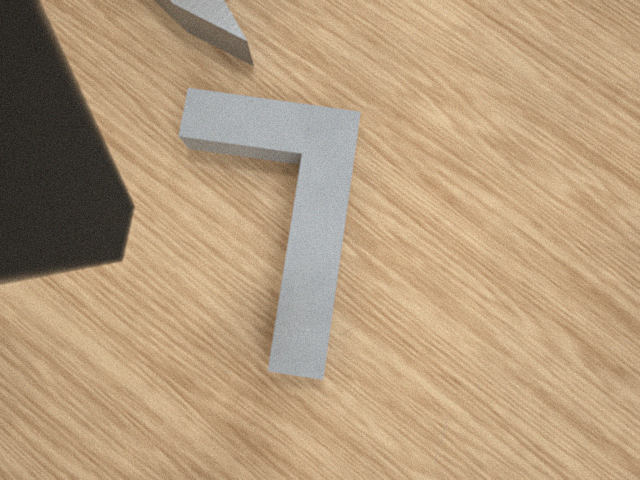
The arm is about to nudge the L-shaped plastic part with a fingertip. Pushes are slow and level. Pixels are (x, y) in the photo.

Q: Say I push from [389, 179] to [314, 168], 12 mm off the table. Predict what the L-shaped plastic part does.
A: It slides, and turns counterclockwise by about 15° (seen from above).
